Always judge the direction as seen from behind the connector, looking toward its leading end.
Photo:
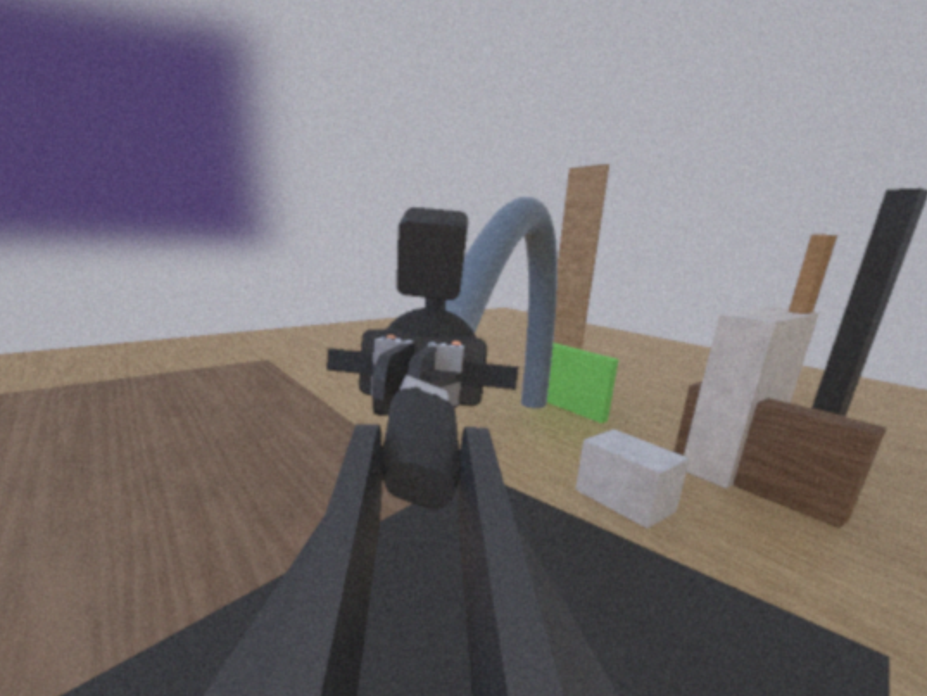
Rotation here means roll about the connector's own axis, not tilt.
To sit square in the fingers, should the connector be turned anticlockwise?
yes
